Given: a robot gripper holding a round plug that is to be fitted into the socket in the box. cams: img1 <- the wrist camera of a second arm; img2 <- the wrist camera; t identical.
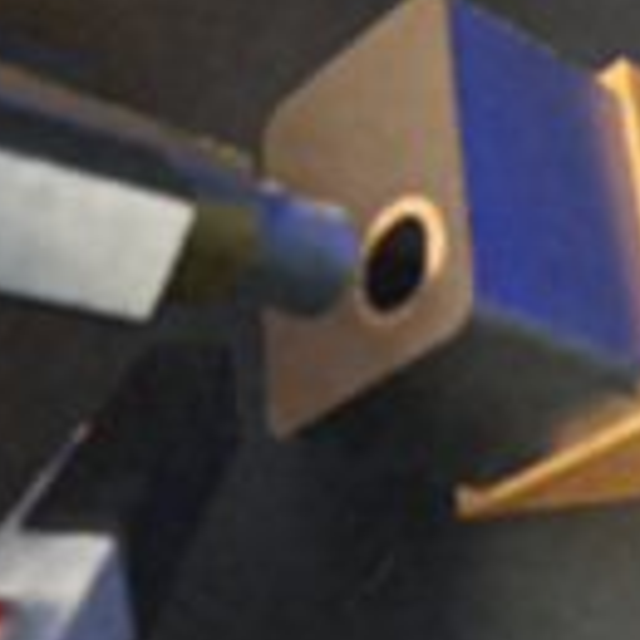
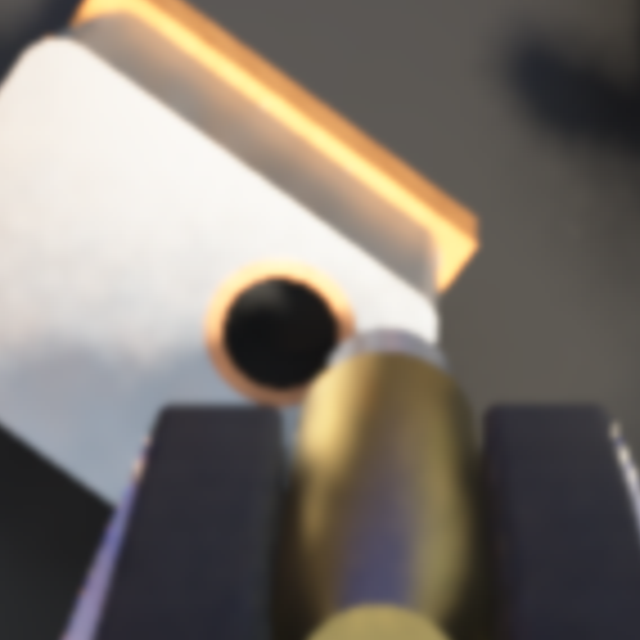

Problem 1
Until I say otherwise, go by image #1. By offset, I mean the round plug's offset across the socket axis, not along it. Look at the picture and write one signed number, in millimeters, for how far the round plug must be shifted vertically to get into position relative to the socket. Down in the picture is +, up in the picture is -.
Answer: -2.9 mm

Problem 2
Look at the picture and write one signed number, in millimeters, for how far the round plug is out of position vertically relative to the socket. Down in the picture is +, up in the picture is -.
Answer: +2.9 mm

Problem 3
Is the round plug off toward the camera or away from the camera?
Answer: toward the camera

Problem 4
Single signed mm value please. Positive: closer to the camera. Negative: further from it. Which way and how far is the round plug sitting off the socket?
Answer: 10.6

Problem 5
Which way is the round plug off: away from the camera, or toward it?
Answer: toward

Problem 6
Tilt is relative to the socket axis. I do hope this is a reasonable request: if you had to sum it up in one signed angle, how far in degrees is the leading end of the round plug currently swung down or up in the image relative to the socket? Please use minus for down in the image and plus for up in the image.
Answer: +3°

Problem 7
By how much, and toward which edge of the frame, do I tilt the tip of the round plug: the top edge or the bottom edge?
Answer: 3° toward the bottom edge

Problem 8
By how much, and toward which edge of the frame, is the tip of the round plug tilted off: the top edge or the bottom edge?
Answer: 3° toward the top edge
